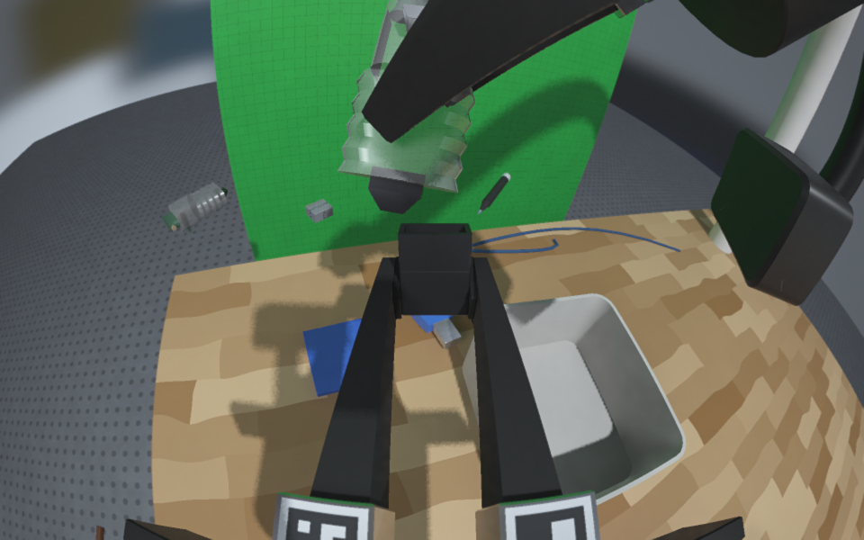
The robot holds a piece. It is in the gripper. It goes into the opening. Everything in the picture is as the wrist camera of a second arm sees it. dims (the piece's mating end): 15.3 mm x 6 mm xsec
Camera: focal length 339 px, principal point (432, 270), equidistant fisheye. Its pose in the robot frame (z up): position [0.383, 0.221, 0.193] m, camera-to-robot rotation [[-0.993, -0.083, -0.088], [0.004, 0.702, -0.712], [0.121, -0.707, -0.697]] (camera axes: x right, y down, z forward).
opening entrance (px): (434, 228)
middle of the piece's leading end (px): (392, 212)
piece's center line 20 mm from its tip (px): (404, 145)
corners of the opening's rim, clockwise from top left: (405, 224), (464, 224), (466, 232), (403, 232)
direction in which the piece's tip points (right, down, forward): [-0.19, 0.96, 0.20]
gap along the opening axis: 1.7 mm
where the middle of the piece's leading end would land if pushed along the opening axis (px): (392, 217)
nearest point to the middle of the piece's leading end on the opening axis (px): (435, 222)
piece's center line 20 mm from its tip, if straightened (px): (389, 143)

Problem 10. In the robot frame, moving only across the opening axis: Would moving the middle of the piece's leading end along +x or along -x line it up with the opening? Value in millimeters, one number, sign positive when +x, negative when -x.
-11.8

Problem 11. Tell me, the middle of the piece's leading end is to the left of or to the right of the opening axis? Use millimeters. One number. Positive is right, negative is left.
-11.7

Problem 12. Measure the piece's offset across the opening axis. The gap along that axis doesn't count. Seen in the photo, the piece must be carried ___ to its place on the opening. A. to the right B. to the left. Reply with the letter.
A

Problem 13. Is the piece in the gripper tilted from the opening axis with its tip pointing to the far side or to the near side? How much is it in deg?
near side, 13°

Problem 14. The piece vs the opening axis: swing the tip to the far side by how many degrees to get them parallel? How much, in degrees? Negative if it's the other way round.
13

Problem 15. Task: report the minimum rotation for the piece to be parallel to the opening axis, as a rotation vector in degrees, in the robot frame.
[-13, 10, 5]

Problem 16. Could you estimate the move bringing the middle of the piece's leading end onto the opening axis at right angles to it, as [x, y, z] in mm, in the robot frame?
[-11.8, 9.8, 4.9]

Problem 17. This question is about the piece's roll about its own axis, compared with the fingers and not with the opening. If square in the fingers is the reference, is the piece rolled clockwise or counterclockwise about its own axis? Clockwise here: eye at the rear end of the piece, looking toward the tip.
counterclockwise

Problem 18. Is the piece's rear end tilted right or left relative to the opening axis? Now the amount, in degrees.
right, 12°

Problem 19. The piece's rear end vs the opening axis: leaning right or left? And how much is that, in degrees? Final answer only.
right, 12°

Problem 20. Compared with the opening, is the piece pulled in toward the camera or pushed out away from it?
Pushed out

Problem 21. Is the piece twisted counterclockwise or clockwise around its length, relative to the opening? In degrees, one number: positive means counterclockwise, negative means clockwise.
-1
